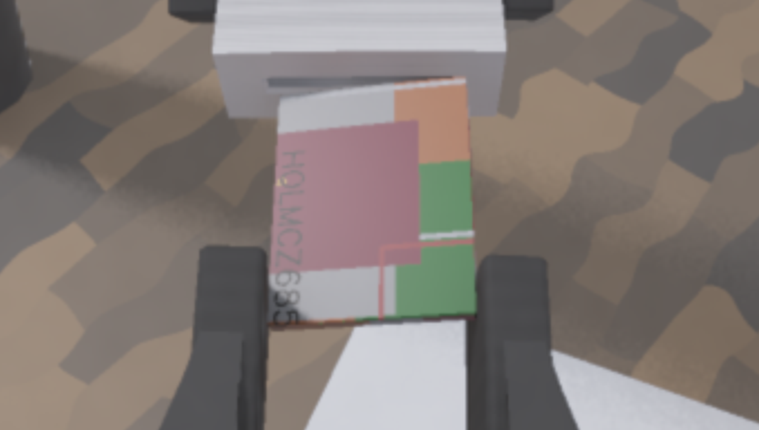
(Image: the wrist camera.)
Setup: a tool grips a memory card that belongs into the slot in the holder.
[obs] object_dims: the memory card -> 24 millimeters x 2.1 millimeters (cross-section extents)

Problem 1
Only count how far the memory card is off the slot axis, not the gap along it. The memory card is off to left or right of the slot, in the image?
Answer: Right
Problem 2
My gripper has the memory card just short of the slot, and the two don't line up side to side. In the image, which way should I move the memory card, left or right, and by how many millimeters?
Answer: Left, 1.6 mm
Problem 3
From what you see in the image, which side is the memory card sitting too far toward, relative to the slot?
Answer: The right
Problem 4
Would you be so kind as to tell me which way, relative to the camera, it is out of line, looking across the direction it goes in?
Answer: Toward the camera
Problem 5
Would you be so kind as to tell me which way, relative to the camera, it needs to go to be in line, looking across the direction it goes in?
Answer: Away from the camera
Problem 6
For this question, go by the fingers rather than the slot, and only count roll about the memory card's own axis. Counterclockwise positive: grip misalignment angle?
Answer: +14°
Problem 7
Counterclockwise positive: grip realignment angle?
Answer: -14°
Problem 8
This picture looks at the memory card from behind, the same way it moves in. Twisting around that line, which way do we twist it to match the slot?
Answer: Clockwise.
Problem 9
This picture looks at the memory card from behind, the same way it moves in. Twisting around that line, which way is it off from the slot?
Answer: Counterclockwise.
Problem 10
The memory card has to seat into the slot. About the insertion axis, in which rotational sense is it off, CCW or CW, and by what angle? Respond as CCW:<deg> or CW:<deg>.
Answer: CCW:10
